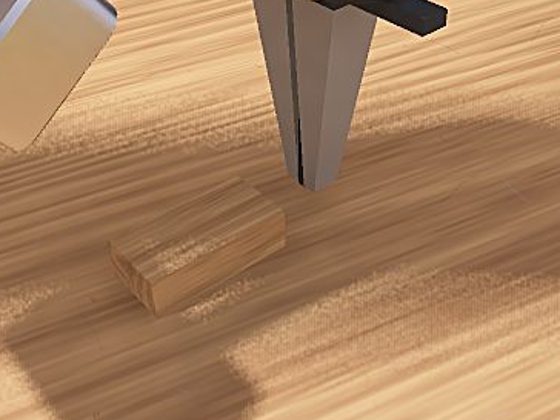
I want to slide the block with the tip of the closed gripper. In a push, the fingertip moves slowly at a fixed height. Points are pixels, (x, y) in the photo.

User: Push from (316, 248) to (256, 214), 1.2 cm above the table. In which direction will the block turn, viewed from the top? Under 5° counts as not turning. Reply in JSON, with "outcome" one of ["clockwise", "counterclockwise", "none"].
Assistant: {"outcome": "counterclockwise"}

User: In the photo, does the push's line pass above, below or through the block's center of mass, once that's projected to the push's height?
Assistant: Above it
